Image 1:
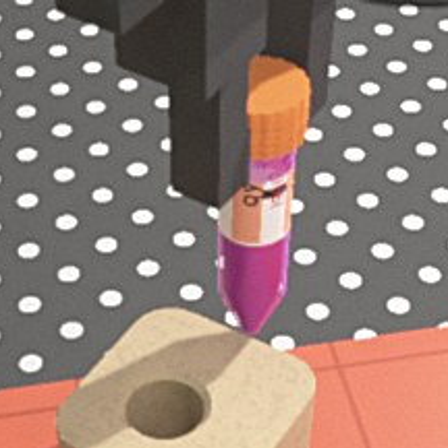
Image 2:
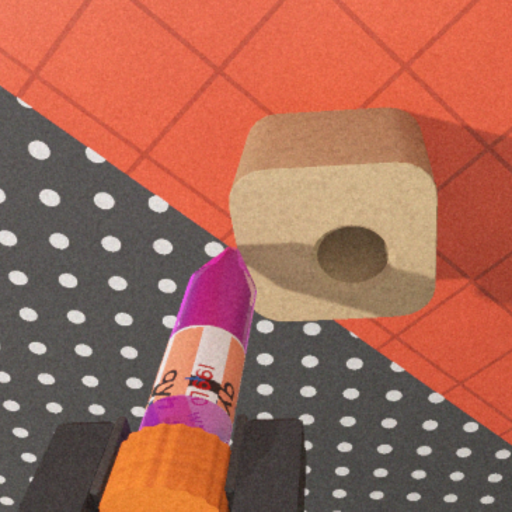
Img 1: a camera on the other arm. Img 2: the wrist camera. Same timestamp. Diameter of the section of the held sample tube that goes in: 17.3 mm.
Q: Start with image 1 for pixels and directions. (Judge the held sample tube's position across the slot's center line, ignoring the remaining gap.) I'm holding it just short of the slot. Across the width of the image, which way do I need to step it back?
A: To the left.

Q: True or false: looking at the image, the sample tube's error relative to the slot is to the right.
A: True

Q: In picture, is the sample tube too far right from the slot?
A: Yes

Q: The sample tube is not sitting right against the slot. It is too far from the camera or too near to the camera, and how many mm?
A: Too far from the camera, by 25.6 mm.
